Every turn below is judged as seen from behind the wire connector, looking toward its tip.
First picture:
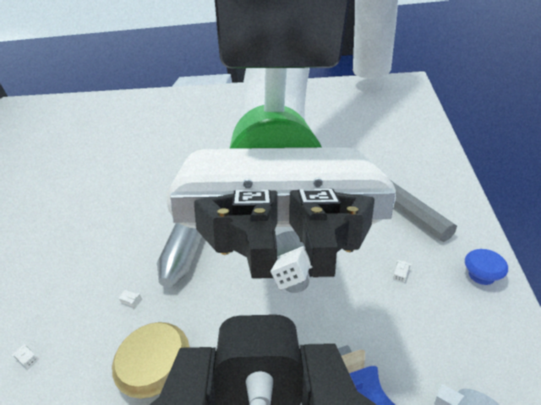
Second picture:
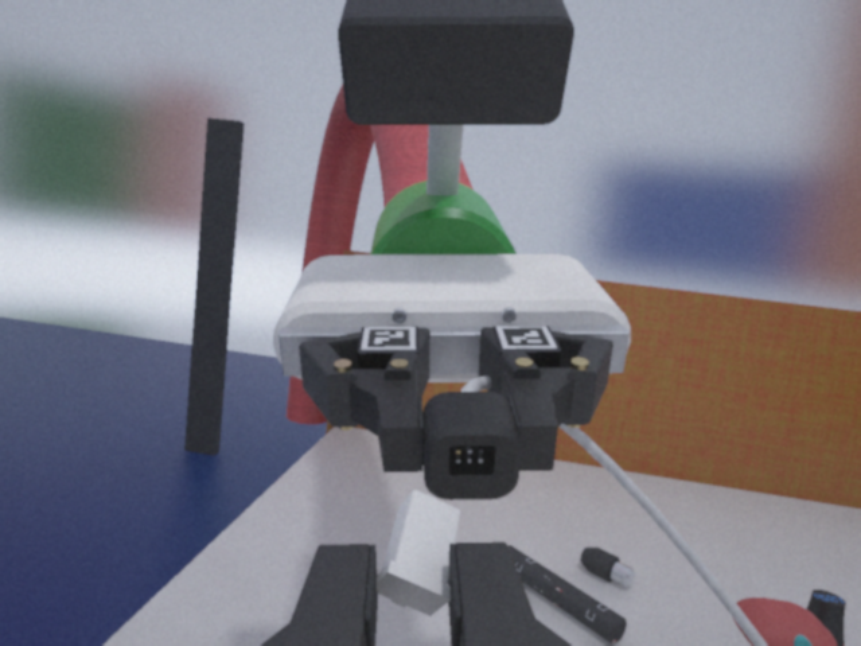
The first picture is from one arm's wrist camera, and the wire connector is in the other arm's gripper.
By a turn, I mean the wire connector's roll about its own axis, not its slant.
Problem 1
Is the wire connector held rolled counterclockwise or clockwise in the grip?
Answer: clockwise
